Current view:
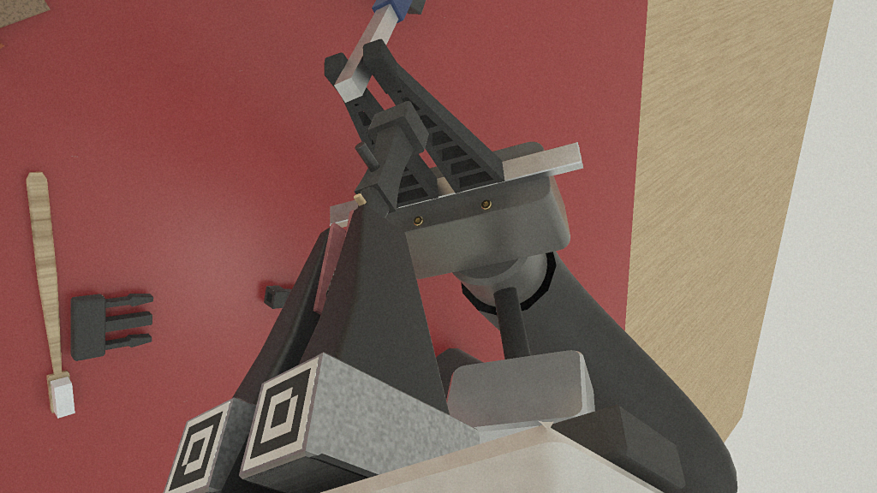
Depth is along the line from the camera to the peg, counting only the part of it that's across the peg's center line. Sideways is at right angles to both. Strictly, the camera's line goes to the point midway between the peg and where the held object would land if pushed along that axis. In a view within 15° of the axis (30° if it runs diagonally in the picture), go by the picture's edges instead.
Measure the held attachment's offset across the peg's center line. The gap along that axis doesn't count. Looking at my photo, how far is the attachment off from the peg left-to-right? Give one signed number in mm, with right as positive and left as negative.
+20.0 mm
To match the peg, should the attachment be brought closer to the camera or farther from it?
Closer
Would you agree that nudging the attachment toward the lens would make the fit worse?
No
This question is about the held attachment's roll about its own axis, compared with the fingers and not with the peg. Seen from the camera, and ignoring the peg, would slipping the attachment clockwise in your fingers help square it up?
No
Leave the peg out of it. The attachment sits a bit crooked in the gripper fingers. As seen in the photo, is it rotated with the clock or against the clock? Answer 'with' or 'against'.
with
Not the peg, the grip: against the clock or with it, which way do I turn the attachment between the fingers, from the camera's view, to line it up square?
against
